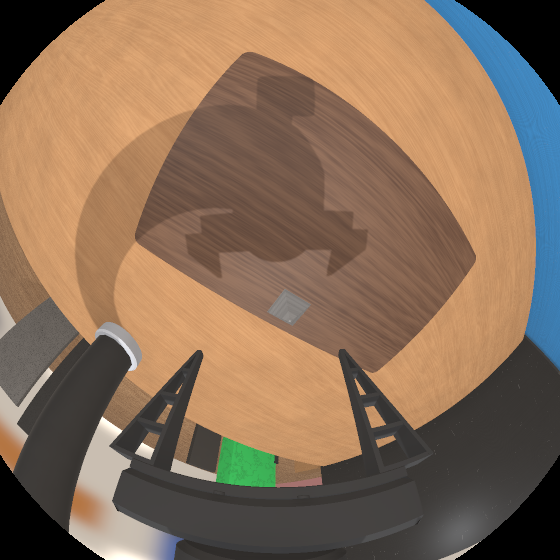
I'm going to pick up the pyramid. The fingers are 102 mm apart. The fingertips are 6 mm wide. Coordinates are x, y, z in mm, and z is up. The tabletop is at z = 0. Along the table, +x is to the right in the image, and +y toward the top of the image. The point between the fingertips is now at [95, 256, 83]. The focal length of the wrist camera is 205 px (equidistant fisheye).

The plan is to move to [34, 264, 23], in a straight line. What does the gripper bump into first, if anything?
Nothing

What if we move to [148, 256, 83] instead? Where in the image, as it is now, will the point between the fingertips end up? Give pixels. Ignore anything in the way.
[341, 352]

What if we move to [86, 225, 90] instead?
[259, 387]
